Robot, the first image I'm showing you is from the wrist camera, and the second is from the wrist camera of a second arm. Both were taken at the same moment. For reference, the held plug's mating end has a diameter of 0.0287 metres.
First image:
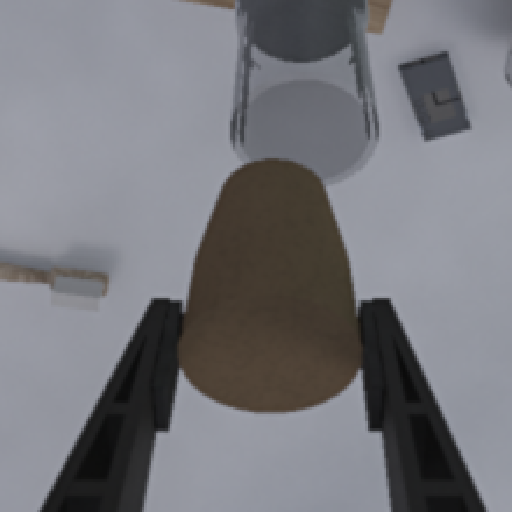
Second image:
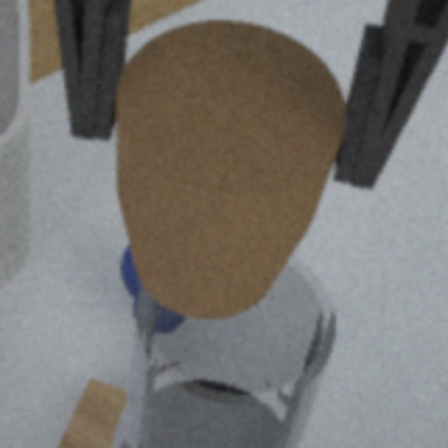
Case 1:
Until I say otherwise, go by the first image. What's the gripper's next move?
Shift the held plug 6.6 mm right and 2.3 mm to the near side. Then guide it straight in.
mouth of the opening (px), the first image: [304, 133]
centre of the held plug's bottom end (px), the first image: [273, 199]
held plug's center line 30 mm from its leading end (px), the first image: [270, 325]
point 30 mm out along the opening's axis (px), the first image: [307, 236]
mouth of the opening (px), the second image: [236, 316]
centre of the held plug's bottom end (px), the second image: [204, 258]
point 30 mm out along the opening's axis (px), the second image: [259, 207]
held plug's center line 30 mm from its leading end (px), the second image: [225, 133]
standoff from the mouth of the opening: 18.0 mm
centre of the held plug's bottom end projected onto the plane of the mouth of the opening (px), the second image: [194, 320]
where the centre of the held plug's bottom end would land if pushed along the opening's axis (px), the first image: [275, 141]

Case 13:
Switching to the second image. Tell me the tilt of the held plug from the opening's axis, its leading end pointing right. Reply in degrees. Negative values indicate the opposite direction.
0.0

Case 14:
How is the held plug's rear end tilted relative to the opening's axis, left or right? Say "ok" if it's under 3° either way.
ok

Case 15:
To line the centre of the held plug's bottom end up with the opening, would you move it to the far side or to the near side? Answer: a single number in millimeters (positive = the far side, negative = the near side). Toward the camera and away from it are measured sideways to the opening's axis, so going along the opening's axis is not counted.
2.4

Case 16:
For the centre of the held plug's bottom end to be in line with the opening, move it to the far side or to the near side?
far side
